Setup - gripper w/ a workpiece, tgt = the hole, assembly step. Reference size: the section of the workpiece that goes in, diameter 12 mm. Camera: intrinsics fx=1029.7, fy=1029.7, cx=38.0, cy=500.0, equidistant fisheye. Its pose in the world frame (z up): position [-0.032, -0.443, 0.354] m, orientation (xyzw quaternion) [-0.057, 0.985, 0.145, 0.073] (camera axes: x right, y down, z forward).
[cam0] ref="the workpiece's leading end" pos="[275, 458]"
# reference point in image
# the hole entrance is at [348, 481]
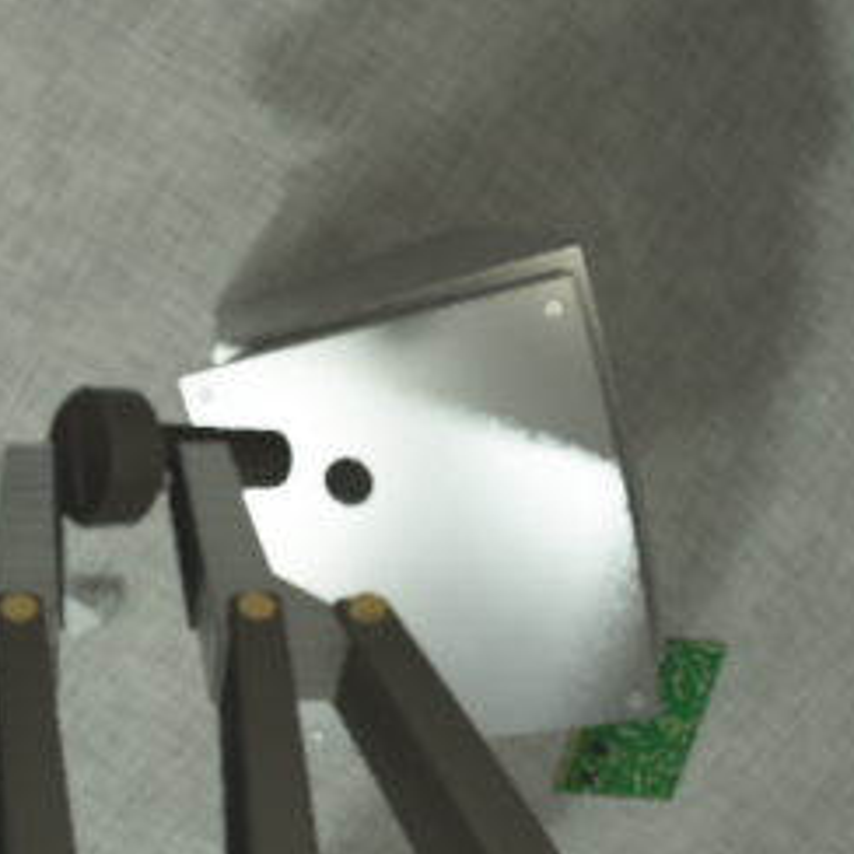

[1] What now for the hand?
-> Swing the workpiece's tail end 33 degrees to the right and 11 degrees toward the bottom of the picture, pivoting on its tip. Shift the workpiece 0.0065 m to the right and 0.0183 m toward the bottom of the picture. Then slide it straight in.
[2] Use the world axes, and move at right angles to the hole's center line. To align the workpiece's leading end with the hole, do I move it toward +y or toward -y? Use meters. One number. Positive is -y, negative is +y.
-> -0.0180
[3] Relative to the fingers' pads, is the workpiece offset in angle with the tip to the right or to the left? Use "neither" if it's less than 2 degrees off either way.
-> right
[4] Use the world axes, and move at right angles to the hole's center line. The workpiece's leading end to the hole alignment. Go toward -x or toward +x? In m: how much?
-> -x, 0.0073 m
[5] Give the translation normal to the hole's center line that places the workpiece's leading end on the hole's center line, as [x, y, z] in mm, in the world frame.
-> [-7.3, 18.0, -0.6]
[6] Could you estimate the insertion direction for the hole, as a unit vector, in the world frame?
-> [-0.34, -0.17, -0.92]
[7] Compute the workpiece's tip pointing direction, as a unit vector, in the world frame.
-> [-0.80, 0.05, -0.60]
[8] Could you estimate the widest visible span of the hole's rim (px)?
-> 55 px
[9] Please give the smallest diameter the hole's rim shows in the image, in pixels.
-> 50 px
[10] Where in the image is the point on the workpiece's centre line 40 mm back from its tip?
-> [88, 457]
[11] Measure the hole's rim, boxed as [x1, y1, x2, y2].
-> [321, 455, 374, 507]
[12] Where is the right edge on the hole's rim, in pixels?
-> [374, 487]
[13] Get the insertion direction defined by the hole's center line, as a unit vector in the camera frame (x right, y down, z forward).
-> [0.50, -0.37, 0.78]
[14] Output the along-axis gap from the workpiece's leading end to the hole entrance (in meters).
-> 0.0386 m
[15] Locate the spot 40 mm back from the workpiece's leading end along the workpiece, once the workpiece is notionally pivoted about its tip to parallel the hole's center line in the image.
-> [192, 549]
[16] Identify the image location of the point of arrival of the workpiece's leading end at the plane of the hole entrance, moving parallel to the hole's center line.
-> [329, 397]
